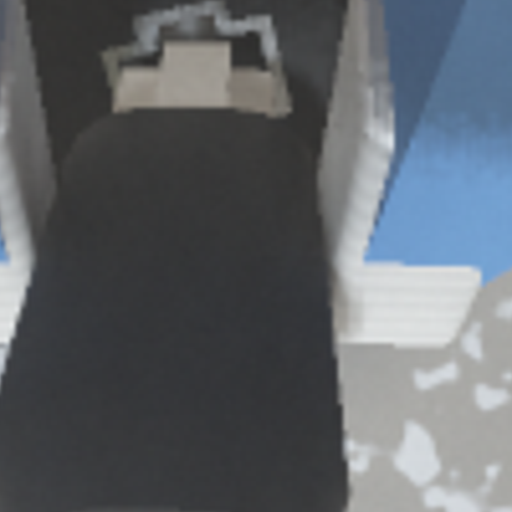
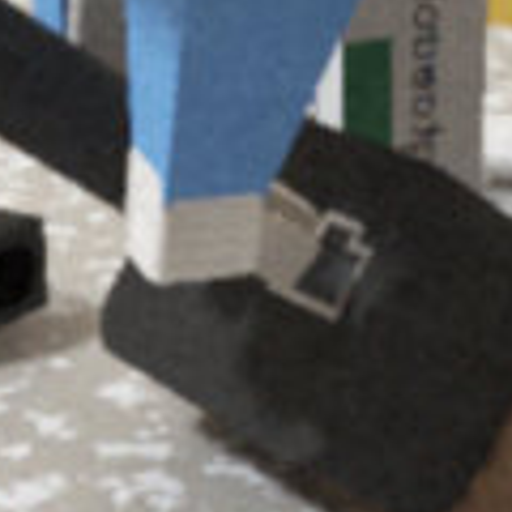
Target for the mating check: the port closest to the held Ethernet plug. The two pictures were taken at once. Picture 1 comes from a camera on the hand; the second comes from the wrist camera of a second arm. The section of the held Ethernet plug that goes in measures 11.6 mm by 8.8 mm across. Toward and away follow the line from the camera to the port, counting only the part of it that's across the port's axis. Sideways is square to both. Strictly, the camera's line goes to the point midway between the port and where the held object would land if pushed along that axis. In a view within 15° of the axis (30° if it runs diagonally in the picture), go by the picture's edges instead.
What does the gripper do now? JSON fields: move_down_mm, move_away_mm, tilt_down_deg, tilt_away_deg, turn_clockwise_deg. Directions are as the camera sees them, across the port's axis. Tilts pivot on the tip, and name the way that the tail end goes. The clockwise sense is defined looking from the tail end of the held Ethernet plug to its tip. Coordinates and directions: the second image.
{"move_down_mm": 0.0, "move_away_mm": 0.0, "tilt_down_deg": 1, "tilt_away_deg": -2, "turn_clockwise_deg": -14}
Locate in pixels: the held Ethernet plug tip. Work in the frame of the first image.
(197, 106)
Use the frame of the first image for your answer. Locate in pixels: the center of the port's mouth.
(197, 81)
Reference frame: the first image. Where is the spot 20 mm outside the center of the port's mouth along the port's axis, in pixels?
(197, 180)
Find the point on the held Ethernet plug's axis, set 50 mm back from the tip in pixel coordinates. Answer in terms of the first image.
(161, 493)
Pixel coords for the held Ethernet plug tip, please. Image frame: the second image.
(285, 248)
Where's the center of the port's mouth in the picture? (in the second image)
(319, 268)
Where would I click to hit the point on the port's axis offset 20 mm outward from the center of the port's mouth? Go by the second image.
(197, 195)
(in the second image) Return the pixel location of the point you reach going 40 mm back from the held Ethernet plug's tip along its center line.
(18, 78)
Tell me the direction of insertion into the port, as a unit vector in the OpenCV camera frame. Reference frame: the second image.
[0.69, 0.39, 0.61]
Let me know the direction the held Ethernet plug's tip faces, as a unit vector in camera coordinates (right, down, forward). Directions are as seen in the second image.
[0.69, 0.42, 0.59]
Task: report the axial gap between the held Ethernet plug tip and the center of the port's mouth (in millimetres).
5.8 mm
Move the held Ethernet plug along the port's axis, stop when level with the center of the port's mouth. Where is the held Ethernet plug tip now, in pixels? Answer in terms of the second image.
(318, 268)
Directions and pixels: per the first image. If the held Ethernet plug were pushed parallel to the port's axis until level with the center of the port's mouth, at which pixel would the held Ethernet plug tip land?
(197, 81)
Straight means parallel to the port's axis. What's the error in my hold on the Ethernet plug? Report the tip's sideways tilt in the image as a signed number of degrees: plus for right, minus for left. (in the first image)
2°
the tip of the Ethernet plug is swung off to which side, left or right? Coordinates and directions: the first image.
right
